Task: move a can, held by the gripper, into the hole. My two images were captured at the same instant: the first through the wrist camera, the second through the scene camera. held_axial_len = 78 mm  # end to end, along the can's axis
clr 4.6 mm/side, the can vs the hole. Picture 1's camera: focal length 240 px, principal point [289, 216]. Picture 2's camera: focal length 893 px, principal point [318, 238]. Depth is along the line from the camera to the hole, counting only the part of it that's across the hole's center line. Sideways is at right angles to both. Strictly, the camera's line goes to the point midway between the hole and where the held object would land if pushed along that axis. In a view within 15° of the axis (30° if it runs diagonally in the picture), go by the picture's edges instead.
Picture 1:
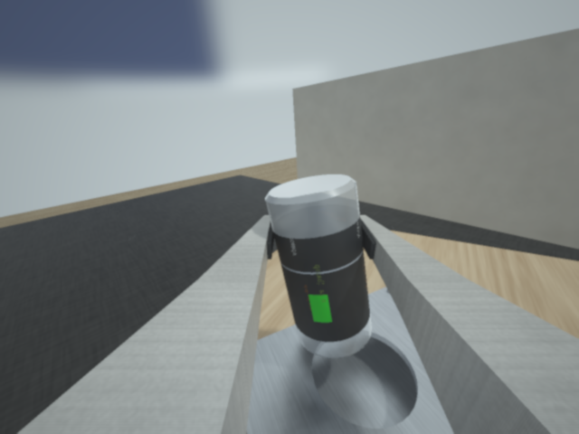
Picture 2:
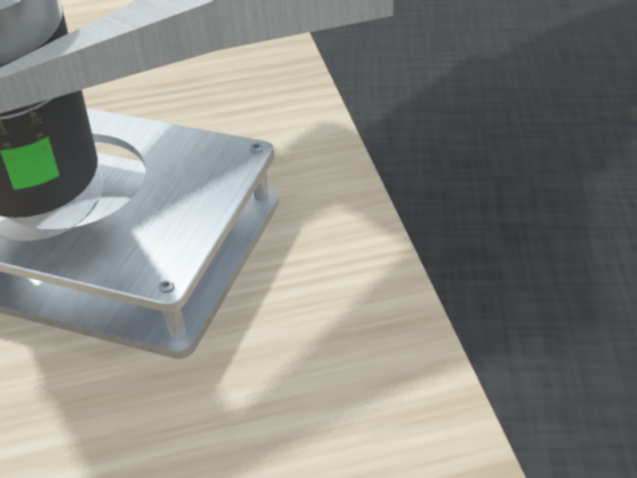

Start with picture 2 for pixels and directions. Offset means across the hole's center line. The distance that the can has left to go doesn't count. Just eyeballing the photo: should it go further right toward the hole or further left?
It should go further right.
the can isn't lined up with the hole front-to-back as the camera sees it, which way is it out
forward, toward the camera
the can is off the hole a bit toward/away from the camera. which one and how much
toward, 16.3 mm
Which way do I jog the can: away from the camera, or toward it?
away
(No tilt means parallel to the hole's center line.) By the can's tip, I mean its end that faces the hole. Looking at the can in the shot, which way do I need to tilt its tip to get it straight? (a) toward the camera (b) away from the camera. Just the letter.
a
